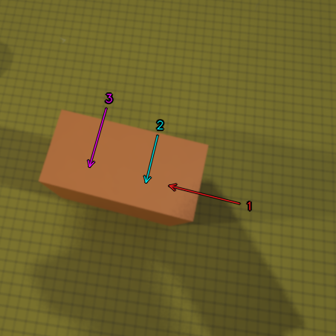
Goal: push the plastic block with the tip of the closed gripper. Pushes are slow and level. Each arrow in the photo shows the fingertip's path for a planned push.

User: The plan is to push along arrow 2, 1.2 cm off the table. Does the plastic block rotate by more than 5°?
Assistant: Yes.
